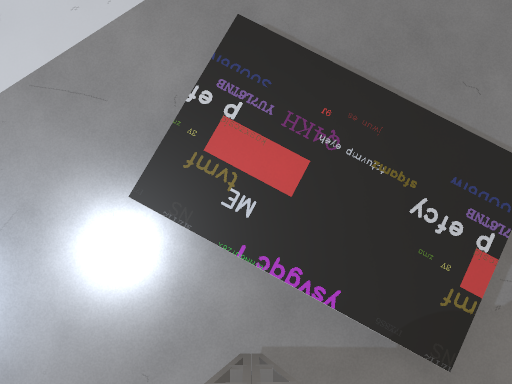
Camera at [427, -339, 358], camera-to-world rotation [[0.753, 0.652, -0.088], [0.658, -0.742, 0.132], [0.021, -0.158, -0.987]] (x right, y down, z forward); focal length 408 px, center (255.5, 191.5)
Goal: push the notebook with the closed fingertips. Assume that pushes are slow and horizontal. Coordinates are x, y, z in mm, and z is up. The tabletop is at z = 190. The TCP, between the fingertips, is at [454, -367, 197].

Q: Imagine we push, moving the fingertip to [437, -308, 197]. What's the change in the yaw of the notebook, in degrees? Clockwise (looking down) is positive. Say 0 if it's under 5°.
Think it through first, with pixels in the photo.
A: The push goes from [251, 360] to [317, 214].
In the photo, it goes mostly up.
The center of mass is at [334, 184].
The push's line passes through the center of mass.
Pushing up, through the center of mass, slides it with almost no turn.
Answer: 0
